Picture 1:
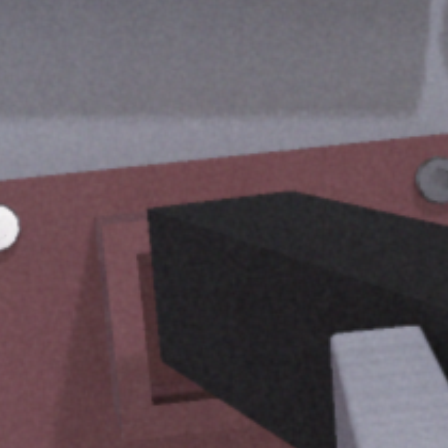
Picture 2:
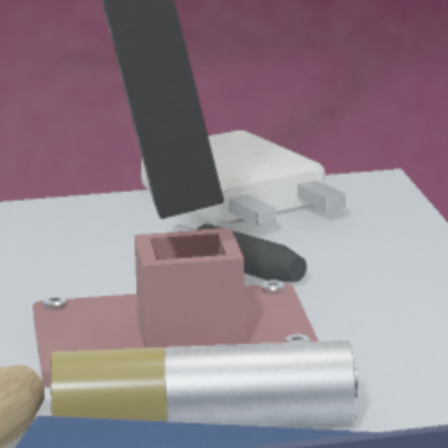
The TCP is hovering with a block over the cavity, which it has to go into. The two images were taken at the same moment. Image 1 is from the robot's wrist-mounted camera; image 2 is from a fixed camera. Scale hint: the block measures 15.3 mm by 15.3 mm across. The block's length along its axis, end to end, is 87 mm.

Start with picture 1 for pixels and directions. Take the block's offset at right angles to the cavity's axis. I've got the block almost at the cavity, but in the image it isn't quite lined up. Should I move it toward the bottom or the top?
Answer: bottom
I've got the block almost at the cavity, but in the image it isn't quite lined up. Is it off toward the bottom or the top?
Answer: top
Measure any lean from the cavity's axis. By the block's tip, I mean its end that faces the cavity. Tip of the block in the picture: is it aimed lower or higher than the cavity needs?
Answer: higher
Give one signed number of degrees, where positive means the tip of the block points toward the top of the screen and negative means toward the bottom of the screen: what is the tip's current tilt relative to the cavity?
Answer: 3.1
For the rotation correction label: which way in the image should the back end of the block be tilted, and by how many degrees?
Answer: Left, 11.6°
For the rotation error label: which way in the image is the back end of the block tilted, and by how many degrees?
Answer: Right, 11.6°
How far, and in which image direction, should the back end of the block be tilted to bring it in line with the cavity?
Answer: 11.6° to the left
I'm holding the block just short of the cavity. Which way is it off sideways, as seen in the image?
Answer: Left.
